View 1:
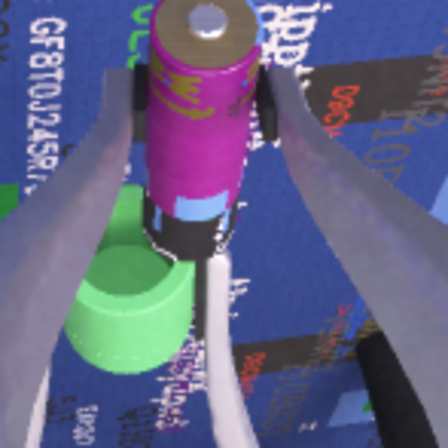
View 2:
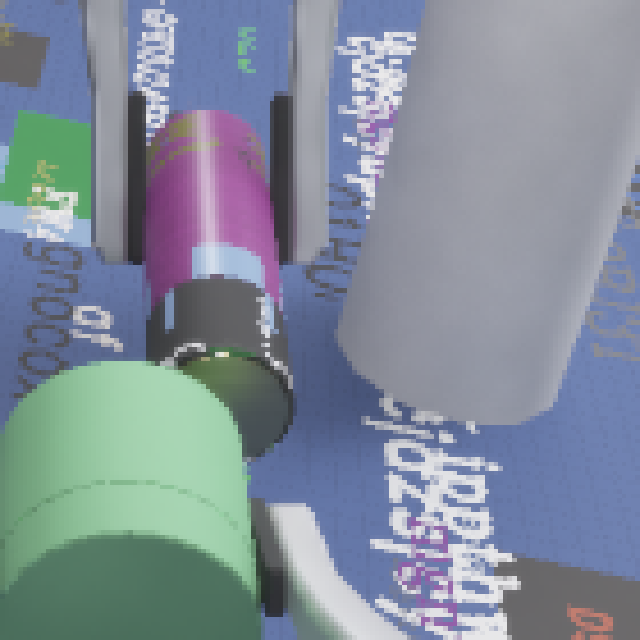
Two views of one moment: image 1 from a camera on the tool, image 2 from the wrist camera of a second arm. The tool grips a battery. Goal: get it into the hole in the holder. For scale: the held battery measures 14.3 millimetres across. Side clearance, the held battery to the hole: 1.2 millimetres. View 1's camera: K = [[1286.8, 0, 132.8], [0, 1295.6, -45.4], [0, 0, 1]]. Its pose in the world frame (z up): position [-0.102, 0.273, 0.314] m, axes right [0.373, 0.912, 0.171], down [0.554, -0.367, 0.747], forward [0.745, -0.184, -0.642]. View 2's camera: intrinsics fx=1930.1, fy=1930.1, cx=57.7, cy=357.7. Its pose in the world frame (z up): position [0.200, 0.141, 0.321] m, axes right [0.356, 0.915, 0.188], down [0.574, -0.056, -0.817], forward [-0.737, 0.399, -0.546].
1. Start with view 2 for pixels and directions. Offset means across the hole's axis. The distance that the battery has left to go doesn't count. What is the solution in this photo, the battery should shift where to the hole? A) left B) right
A
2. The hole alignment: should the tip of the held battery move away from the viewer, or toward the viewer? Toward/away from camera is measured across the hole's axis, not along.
toward
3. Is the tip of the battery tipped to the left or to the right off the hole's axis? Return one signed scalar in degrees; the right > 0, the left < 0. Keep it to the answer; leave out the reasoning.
-1
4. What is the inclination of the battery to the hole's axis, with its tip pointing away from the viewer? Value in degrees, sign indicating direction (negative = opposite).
-1
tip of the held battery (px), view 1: x=188, y=221
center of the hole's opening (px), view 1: x=124, y=246
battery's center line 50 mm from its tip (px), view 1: x=206, y=25
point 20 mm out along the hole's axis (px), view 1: x=122, y=184
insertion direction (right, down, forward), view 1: [0.01, 0.63, 0.78]
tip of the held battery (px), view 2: x=220, y=411
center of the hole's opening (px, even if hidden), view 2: x=119, y=457
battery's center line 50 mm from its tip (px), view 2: x=204, y=162
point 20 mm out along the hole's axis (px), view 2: x=115, y=335
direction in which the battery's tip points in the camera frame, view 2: [-0.03, 0.56, -0.83]
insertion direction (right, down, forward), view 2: [0.00, 0.58, -0.82]
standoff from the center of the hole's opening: 7.8 mm
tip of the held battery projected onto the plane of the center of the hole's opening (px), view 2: x=225, y=462
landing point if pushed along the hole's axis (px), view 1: x=187, y=244
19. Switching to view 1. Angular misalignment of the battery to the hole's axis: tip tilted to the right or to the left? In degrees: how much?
left, 1°
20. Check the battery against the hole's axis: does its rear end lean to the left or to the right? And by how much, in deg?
right, 1°
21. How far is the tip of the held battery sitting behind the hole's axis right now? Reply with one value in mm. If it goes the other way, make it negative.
0.5
